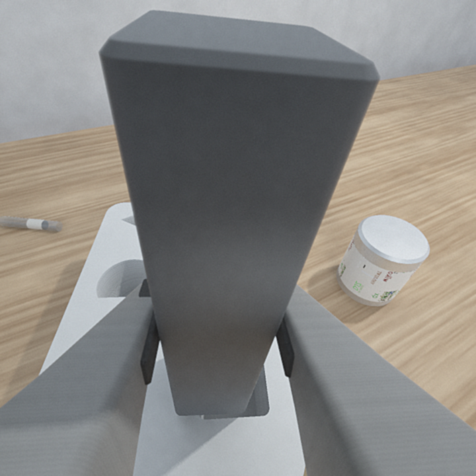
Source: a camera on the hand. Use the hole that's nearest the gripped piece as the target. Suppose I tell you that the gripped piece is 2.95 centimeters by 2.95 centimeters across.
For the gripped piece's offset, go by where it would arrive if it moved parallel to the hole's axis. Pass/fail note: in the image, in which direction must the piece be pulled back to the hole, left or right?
Right
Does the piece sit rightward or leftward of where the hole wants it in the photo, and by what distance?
Leftward, 9.7 mm
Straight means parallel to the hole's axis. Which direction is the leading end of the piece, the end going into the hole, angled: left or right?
left
